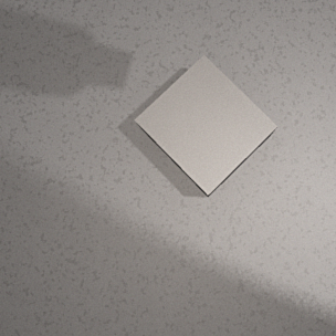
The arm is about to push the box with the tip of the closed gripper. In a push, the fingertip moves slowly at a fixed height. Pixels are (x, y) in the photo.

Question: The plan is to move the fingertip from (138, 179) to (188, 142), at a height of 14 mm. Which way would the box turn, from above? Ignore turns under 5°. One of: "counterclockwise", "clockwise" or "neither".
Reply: neither
